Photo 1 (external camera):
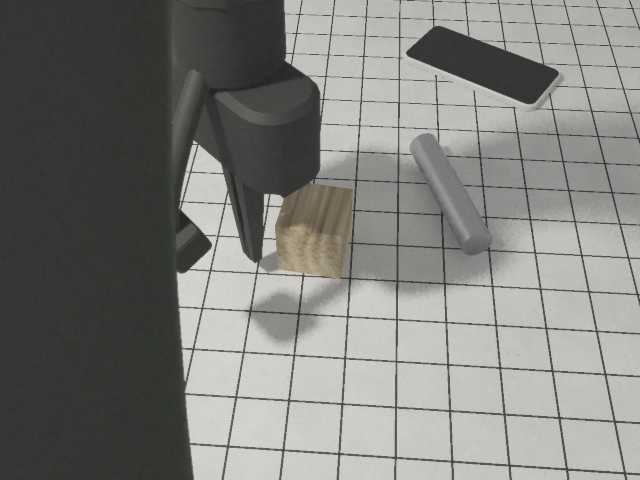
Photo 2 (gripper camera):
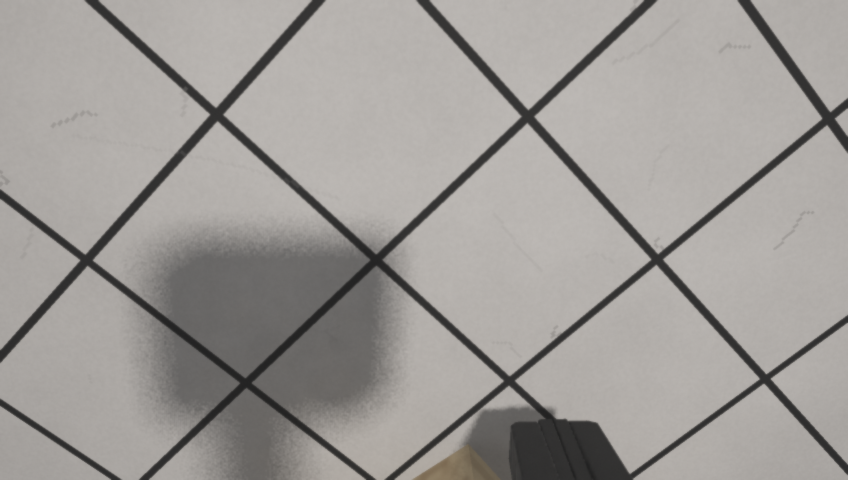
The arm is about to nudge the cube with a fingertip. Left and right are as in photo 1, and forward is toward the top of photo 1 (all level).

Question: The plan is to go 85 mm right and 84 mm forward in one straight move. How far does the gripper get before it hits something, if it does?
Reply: About 15 mm
